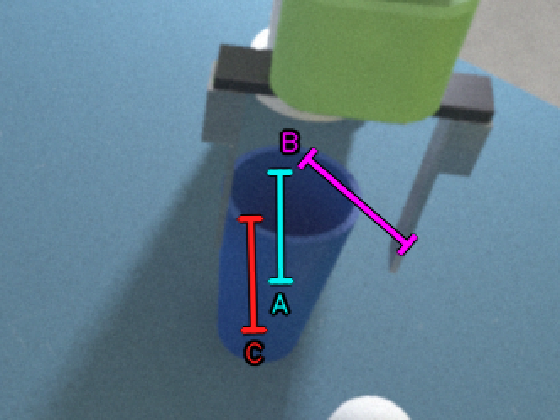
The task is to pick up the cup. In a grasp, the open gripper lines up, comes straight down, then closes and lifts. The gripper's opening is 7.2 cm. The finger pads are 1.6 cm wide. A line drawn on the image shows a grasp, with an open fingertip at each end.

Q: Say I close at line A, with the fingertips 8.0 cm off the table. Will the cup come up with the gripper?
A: Yes.
